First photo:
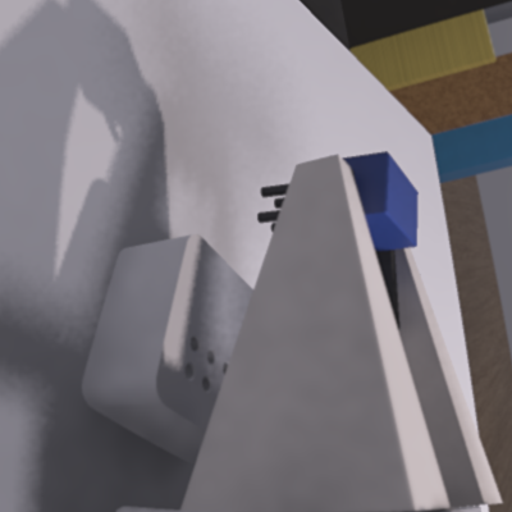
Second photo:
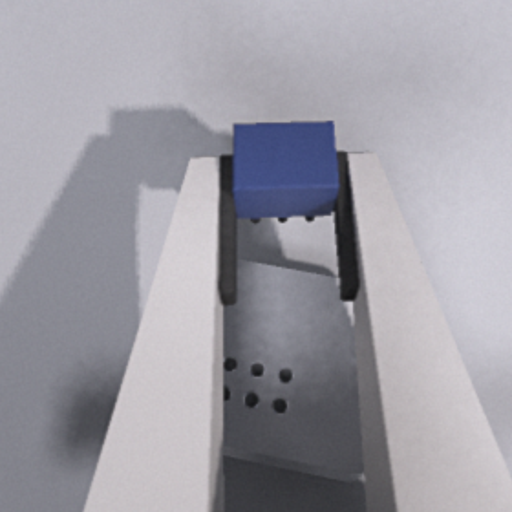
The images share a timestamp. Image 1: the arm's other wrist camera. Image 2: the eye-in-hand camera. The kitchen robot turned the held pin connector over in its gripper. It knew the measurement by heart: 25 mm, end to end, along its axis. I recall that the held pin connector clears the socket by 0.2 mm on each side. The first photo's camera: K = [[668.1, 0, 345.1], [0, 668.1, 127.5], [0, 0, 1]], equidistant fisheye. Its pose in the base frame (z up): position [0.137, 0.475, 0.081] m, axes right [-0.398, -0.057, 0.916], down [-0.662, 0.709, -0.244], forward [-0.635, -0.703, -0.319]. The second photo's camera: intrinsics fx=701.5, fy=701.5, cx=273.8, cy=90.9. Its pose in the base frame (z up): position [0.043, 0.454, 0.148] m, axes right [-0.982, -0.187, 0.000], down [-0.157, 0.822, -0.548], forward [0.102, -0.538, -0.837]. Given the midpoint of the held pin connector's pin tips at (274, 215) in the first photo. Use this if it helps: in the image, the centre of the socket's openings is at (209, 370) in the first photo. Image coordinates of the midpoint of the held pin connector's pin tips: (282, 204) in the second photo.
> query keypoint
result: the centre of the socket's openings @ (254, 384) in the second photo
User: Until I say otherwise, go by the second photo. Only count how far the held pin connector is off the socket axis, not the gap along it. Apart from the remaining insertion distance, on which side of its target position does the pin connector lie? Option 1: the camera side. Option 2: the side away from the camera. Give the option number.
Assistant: 2

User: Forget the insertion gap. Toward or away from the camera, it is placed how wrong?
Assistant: Too far away from the camera

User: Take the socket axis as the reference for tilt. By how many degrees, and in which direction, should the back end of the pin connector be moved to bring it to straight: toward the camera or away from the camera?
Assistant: 6°, away from the camera

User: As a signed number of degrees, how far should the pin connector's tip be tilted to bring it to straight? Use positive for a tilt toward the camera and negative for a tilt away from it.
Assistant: +6°

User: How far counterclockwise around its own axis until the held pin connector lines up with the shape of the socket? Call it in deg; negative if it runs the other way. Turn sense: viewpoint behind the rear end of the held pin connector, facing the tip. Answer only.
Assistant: -13

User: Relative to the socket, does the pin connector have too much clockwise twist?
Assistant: No.

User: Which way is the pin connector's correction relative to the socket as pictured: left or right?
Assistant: Left

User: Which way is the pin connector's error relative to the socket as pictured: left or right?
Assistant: Right
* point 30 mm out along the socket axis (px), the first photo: (376, 351)
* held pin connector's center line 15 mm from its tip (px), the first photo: (348, 207)
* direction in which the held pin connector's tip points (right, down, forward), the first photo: [-0.92, 0.15, 0.37]
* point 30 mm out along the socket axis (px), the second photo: (249, 342)
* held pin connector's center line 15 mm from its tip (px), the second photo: (283, 177)
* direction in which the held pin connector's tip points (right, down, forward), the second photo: [-0.01, 0.46, 0.89]
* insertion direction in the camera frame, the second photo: [0.00, 0.55, 0.84]
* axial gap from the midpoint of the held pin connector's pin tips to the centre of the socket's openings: 9.0 mm
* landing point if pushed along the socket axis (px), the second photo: (281, 223)
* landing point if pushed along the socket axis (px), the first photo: (234, 224)
